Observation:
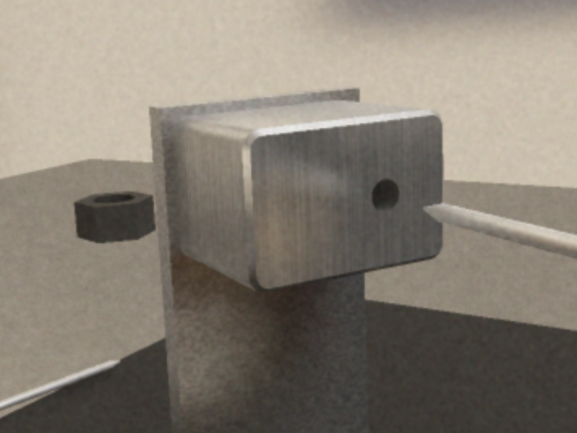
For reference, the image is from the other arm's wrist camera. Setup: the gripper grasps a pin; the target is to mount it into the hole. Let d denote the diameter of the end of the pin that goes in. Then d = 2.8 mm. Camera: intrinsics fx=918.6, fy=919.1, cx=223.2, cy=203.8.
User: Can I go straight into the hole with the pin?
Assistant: Yes. It's lined up and straight, so push it straight in.
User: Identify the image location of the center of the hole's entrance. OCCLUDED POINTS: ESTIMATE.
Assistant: (385, 195)
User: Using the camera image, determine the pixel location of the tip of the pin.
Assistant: (424, 208)
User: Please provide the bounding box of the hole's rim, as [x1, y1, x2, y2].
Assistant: [371, 178, 399, 211]
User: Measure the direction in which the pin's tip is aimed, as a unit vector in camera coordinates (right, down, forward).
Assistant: [-0.44, -0.16, 0.88]
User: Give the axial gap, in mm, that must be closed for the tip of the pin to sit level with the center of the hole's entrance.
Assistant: 10.0 mm
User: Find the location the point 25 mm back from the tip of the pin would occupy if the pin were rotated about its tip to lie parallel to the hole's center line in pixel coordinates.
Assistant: (548, 239)
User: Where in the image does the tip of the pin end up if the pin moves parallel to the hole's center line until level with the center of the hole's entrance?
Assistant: (385, 198)
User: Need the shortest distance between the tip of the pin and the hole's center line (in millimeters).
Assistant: 0.5 mm
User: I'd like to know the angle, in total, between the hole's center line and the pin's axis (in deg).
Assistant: 0°
